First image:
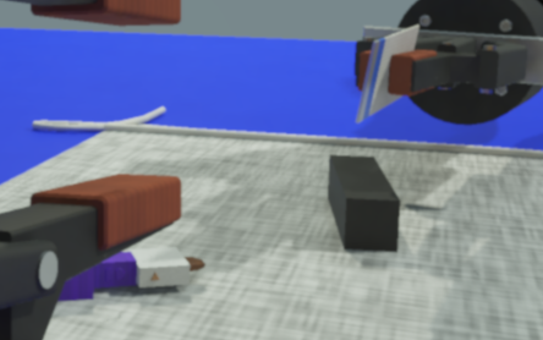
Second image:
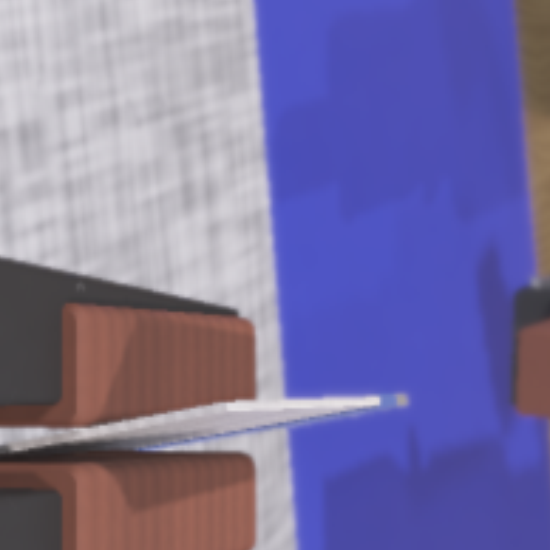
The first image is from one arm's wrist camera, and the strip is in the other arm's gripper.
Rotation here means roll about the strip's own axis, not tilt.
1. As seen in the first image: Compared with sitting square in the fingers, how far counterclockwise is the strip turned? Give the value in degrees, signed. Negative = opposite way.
-10
